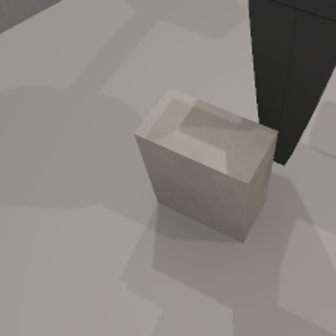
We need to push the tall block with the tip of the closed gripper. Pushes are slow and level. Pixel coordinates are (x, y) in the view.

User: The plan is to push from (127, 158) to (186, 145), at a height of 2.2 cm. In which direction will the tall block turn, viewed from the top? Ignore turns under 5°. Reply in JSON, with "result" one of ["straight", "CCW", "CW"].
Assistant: {"result": "CW"}
